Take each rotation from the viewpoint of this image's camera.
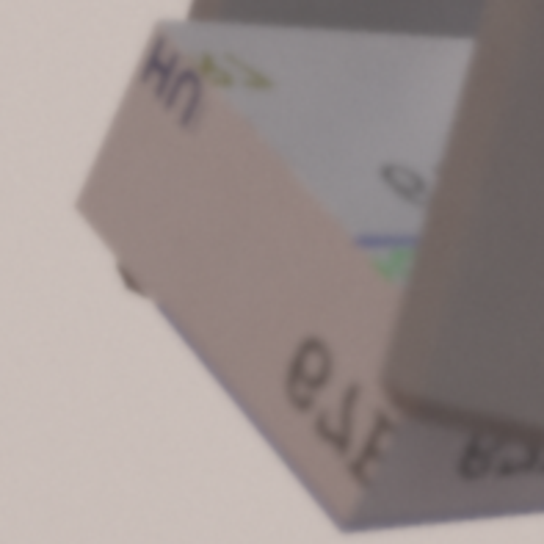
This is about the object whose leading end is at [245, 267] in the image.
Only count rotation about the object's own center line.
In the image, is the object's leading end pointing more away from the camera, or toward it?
Toward
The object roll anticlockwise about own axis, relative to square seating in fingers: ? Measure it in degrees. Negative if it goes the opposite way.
-28
